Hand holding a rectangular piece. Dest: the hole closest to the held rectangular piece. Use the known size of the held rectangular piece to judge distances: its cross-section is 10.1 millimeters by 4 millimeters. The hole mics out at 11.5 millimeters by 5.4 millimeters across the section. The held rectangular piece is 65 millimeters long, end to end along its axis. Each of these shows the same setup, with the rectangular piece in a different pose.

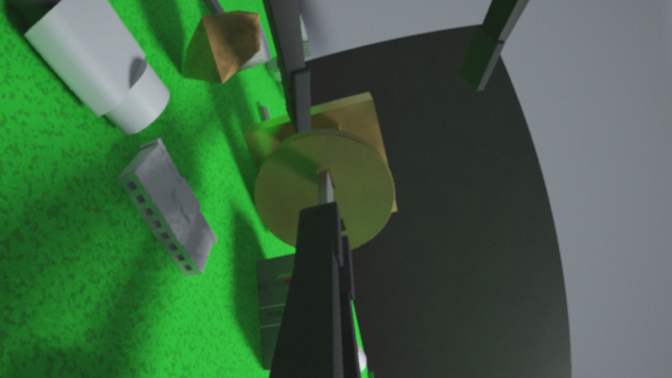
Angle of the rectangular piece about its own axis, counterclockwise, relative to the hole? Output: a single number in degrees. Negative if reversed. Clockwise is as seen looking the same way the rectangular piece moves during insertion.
0
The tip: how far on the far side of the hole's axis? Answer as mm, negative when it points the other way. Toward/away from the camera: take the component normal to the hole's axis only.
0.0
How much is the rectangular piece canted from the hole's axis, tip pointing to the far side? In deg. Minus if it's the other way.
0

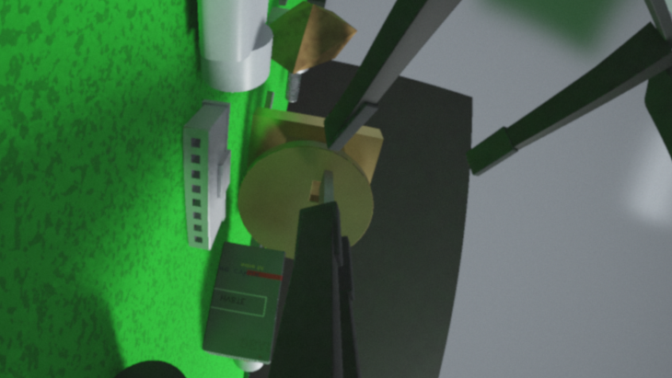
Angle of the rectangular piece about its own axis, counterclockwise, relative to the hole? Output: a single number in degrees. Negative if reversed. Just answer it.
-3
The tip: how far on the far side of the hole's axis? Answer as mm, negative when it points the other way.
-8.5
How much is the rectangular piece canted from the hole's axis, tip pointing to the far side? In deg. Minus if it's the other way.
0
